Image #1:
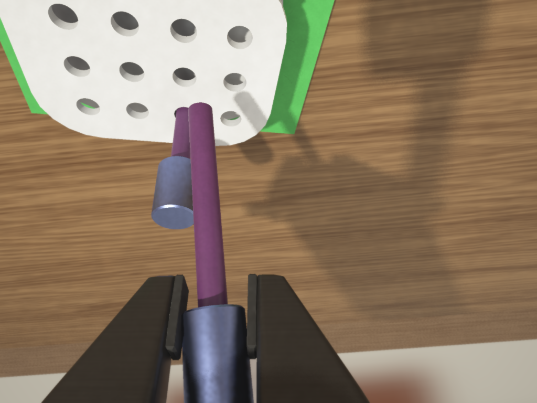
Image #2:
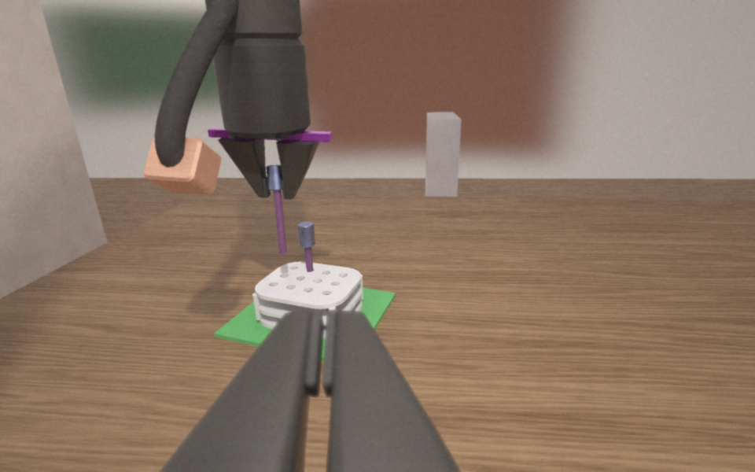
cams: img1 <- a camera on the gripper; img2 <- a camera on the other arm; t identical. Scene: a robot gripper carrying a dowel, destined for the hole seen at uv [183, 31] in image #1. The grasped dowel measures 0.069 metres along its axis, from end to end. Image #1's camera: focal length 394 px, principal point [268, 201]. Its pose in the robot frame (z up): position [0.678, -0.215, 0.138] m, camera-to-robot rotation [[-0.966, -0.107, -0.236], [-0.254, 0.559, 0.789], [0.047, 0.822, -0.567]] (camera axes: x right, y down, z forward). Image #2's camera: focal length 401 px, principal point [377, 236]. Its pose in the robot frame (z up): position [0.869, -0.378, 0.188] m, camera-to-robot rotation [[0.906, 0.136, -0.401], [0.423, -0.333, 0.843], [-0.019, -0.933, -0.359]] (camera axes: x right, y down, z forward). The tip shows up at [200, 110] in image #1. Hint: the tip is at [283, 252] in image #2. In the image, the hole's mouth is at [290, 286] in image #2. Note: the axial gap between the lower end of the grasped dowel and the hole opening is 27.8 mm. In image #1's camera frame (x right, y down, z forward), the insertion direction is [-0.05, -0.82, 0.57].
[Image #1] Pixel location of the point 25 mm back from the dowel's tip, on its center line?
[206, 198]
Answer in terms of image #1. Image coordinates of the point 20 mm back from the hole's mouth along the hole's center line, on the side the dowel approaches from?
[177, 75]
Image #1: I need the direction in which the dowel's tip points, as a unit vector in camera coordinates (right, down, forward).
[-0.12, -0.91, 0.39]
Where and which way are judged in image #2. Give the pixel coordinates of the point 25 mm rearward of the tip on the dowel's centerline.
[280, 222]
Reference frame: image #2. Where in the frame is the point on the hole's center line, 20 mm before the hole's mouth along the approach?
[288, 264]
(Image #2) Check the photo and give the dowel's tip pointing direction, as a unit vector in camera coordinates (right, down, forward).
[0.06, 0.99, 0.16]
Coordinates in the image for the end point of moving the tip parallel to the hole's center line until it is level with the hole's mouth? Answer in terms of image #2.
[286, 283]
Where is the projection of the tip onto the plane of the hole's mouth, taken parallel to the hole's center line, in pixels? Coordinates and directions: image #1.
[205, 45]
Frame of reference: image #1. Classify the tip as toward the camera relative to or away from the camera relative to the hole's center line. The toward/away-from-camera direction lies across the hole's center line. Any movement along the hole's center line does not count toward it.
away
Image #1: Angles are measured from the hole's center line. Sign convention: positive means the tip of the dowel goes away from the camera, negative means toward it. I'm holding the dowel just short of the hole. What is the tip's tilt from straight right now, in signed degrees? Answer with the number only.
-10
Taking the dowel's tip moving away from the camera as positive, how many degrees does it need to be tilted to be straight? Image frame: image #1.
10°
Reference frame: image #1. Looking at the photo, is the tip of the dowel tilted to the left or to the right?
To the left.
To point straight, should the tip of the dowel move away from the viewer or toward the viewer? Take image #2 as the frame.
away
